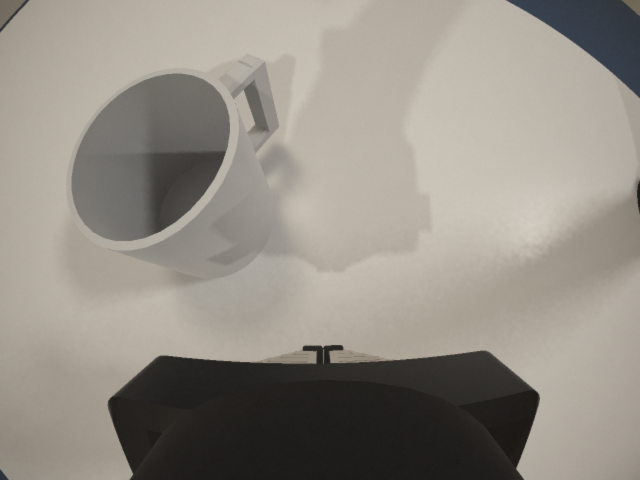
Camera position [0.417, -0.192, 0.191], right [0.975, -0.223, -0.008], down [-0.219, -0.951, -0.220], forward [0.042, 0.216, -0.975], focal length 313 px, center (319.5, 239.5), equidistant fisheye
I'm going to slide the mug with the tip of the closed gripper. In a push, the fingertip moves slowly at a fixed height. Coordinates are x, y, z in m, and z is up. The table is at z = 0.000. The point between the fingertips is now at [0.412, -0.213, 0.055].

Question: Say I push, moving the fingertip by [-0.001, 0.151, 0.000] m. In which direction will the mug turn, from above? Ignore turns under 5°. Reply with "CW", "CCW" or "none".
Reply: CCW

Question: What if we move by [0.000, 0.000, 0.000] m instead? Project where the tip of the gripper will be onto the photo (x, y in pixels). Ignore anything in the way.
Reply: [323, 359]

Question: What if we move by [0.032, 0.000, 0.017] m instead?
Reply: [404, 344]

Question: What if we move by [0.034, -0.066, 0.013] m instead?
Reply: [432, 478]

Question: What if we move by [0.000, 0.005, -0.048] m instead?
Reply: [320, 337]
